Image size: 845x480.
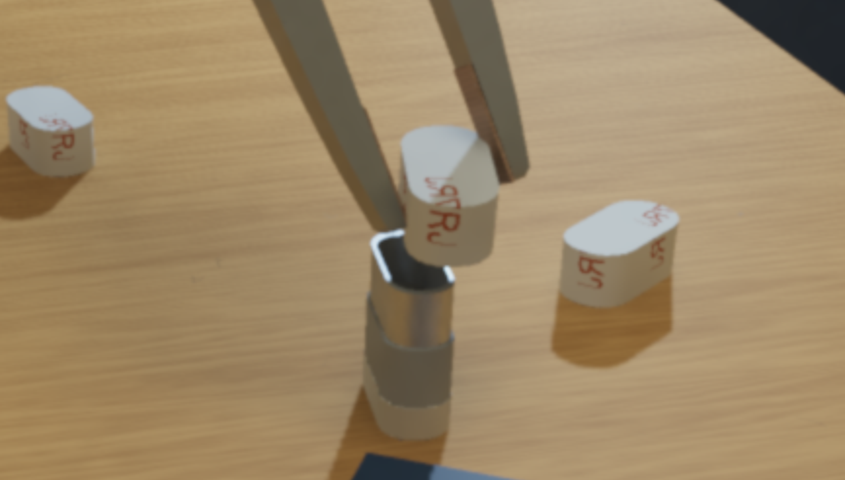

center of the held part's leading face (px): [444, 224]
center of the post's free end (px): [412, 261]
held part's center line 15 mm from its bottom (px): [448, 170]
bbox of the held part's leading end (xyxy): [397, 184, 492, 267]
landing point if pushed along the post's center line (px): [442, 262]
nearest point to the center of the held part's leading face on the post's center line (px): [414, 224]
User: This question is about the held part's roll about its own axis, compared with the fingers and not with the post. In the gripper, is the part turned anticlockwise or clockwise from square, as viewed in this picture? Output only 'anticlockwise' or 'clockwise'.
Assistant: clockwise
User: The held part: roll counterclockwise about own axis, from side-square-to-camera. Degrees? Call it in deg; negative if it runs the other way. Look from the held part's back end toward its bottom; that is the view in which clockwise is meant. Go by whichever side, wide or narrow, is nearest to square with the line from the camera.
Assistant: 9
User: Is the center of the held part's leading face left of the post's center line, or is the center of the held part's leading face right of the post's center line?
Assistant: right
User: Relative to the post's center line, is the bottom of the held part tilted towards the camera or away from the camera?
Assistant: away
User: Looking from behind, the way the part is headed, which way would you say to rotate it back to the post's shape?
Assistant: Counterclockwise.
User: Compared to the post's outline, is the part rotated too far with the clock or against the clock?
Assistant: with
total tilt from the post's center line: 5 degrees
